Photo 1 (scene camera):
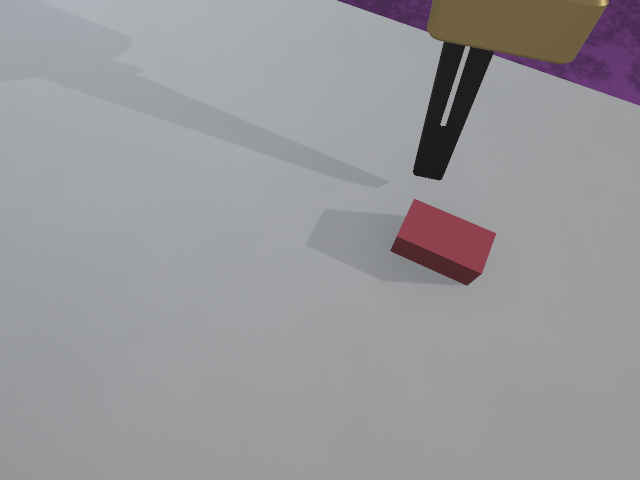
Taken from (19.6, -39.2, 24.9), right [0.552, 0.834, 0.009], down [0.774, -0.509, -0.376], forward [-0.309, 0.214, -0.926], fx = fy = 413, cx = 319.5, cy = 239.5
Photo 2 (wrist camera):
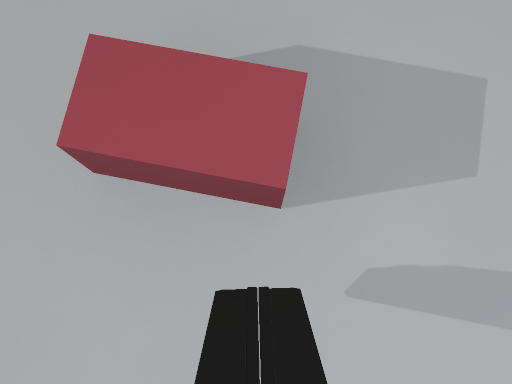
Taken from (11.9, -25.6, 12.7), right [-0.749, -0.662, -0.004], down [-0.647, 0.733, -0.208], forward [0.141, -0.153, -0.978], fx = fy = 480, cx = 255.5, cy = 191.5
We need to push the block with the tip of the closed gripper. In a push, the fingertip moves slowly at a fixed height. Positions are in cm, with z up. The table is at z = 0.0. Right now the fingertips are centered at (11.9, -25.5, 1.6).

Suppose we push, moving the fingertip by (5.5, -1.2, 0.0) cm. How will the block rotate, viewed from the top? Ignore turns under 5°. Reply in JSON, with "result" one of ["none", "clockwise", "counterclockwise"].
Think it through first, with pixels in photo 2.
The push goes from (258, 299) to (123, 110).
In photo 2, it goes mostly up.
The center of mass is at (191, 127). Projected to the push's height, it's at (189, 122).
The push's line passes left of the center of mass.
Pushing up, left of the center of mass, turns it clockwise.
Answer: {"result": "clockwise"}

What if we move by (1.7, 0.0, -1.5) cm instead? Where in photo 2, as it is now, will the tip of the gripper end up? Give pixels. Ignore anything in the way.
(210, 256)

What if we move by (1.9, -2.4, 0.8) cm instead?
(267, 160)

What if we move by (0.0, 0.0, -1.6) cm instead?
(257, 299)
